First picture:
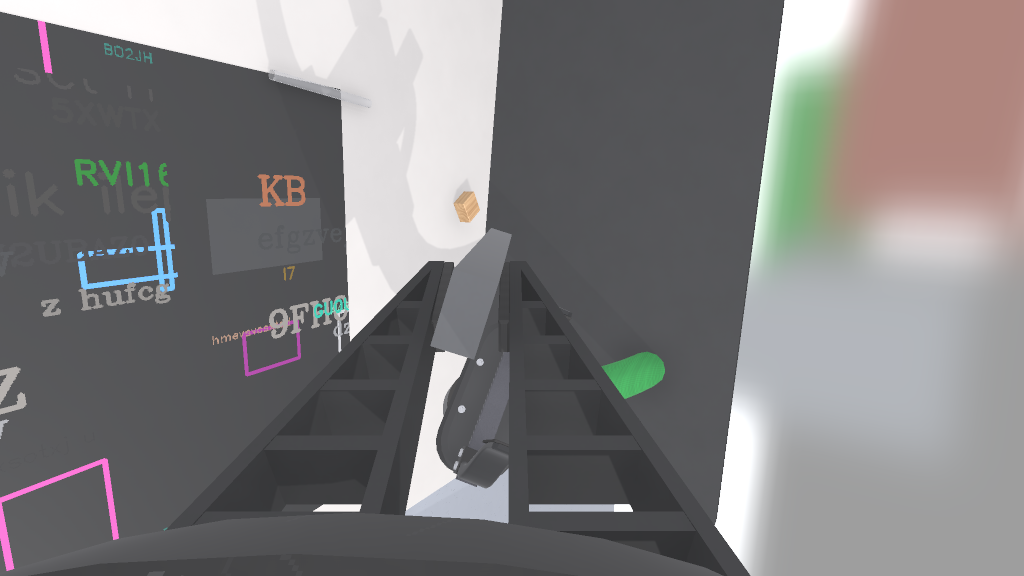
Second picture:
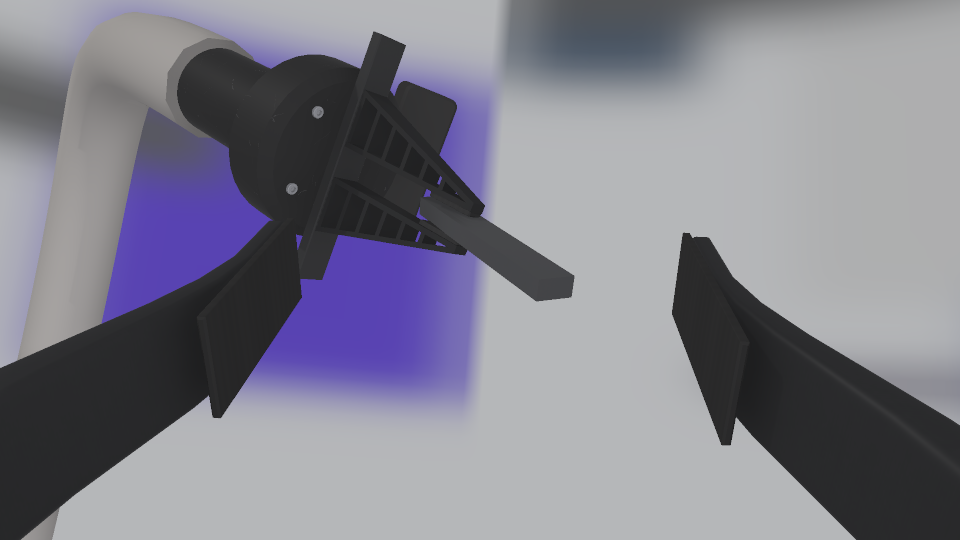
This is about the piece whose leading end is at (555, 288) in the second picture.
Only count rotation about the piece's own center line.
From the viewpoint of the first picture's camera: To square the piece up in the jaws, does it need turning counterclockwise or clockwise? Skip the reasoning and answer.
counterclockwise
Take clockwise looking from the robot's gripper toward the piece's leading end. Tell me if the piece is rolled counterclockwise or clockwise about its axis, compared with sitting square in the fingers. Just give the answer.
clockwise
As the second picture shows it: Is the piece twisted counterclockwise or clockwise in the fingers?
counterclockwise
